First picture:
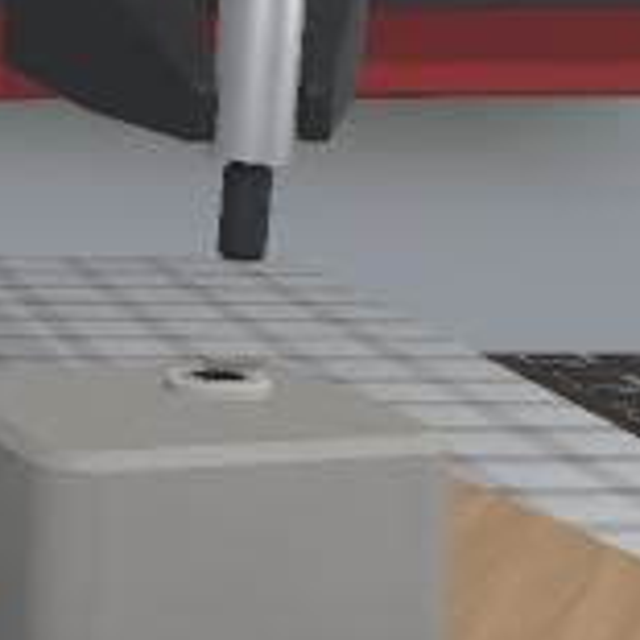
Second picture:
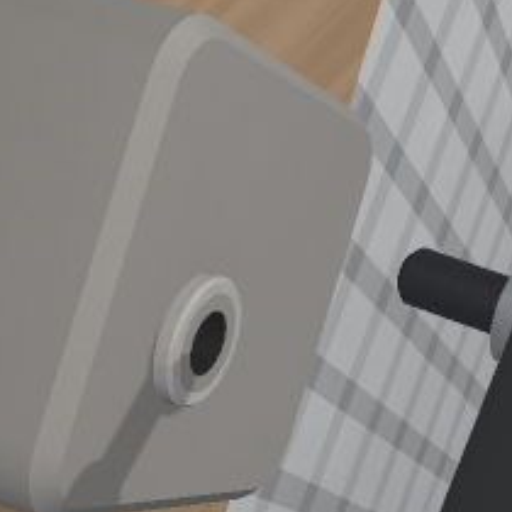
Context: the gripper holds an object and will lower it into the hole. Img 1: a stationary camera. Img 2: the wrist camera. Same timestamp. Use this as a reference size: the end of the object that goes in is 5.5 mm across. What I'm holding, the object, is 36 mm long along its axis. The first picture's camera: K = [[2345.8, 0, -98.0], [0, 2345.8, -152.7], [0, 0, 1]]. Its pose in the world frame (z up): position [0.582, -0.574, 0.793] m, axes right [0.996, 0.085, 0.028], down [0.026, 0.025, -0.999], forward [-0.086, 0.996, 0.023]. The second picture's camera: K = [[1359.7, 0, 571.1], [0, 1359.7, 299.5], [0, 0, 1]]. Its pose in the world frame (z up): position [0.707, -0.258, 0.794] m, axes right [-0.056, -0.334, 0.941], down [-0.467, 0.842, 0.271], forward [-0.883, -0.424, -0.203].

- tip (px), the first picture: (240, 260)
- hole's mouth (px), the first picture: (217, 375)
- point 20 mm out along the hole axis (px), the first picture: (222, 204)
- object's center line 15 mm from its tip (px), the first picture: (251, 126)
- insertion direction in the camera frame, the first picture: [-0.03, 1.00, -0.02]
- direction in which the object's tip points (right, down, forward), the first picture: [-0.10, 0.99, -0.10]
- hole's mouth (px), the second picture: (208, 343)
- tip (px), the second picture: (407, 272)
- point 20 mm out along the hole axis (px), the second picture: (408, 405)
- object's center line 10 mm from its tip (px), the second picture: (504, 307)
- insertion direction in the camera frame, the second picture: [-0.94, -0.27, 0.20]
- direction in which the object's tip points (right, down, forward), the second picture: [-0.90, -0.31, 0.29]
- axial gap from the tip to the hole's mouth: 15.3 mm
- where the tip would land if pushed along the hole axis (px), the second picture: (258, 229)
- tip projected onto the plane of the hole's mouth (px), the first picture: (237, 397)
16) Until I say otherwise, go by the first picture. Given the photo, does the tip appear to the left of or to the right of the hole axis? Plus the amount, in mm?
right, 2.3 mm
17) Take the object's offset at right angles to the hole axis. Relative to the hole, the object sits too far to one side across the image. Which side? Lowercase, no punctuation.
right
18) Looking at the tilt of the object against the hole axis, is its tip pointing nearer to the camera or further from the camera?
nearer
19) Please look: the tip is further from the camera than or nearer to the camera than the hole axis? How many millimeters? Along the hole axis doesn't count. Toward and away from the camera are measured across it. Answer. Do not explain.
nearer, 11.6 mm
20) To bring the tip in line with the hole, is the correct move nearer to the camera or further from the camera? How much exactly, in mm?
further, 11.6 mm
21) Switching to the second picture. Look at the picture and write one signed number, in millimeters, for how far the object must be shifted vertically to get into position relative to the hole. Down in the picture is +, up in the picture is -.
+11.4 mm
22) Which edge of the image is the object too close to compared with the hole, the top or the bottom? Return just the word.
top
